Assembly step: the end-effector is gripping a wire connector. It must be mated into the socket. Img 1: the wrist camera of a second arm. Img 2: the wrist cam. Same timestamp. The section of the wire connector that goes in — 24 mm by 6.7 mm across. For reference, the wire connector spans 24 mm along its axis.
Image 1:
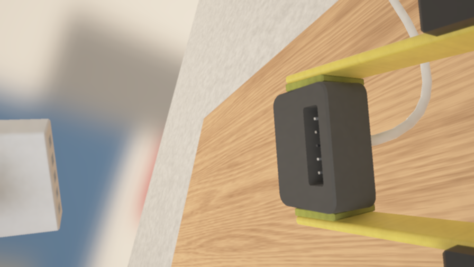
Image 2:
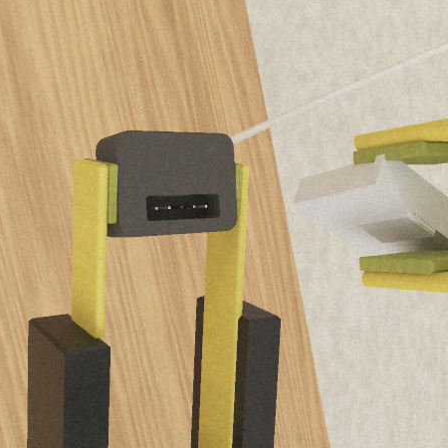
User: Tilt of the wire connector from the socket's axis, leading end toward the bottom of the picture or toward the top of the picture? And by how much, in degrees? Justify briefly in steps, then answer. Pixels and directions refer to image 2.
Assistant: Leading end at (338, 220)
20 mm back along its center line: (410, 206)
If it were straight, that would be at (411, 217)
The difference has a component of 10.8 px toward the top of the picture
At about 5.46 px/mm, that's 10.8 / 5.46 = 2.0 mm
Its back end leans asin(2.0 / 20) = 6° that way, so its leading end points toward the bottom of the picture
Answer: 6° down
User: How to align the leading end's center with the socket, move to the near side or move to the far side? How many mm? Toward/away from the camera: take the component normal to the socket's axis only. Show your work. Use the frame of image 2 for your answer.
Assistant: Image 2: leading end at (338, 220), socket at (184, 206)
Image 1: leading end at (54, 176), socket at (312, 145)
Let g be the gap along the axis, d the offset away from image 2's camera, and s the offset downward in image 2
s ≈ 5.6 mm
In image 2 it looks 31.4 mm out along the axis: 0.48 g + 0.88 d - 0.03 s = 31.4
In image 1 it looks 53.1 mm out along the axis: 0.8 g + 0.01 d - 0.6 s = 53.1
Solving: g = 70.6 mm, d = -2.6 mm
Answer: 2.6 mm to the far side
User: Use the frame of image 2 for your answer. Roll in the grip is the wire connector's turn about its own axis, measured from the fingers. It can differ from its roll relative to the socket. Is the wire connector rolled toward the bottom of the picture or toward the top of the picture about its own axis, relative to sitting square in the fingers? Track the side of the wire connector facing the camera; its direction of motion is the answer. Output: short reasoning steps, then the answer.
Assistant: Across its leading end, its midline runs from (333, 234) to (342, 206)
Square in the fingers, that would run from (340, 236) to (336, 204)
So it's rolled about 32° toward the top of the picture
Answer: Up
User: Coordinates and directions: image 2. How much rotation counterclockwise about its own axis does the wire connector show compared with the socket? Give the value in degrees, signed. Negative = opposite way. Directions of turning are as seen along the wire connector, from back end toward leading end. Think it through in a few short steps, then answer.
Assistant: Across its leading end, its midline runs from (333, 234) to (342, 206)
Matched to the socket, that would run from (340, 236) to (336, 204)
So it's rolled about 32° clockwise
Answer: -32
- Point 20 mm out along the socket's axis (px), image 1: (255, 149)
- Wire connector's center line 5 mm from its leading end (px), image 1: (27, 178)
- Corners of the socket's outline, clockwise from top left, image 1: (302, 107), (317, 104), (323, 186), (308, 185)
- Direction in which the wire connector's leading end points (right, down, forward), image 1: [0.94, -0.04, 0.33]
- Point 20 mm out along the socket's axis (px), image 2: (219, 203)
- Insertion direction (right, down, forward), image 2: [-0.57, 0.05, 0.82]
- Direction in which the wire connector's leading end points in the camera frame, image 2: [-0.57, 0.15, 0.81]
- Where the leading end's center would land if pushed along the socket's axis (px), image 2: (176, 226)
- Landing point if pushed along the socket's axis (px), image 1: (325, 155)
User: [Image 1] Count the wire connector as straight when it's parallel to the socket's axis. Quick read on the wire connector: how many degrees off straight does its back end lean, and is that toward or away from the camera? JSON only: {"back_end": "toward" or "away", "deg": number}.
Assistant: {"back_end": "away", "deg": 6}
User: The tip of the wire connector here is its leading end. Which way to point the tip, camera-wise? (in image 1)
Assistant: Away from the camera.
